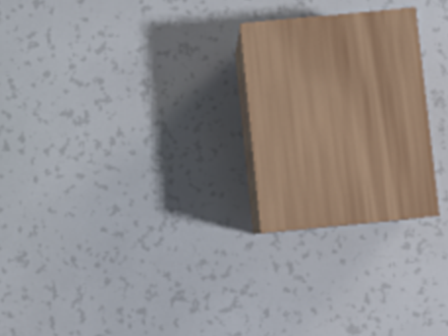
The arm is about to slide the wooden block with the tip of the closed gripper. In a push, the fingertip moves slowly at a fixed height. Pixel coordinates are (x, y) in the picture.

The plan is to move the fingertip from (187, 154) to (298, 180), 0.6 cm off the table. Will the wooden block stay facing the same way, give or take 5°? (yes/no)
no
